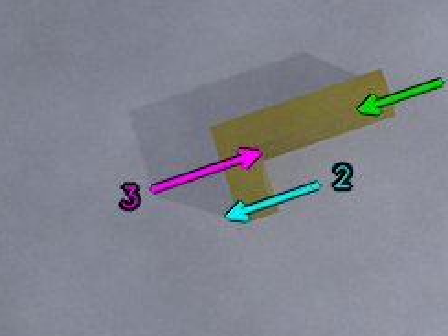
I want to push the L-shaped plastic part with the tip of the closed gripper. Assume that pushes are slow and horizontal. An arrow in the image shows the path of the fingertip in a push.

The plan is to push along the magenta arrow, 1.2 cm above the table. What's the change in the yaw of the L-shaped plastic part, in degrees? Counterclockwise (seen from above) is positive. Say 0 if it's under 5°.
0
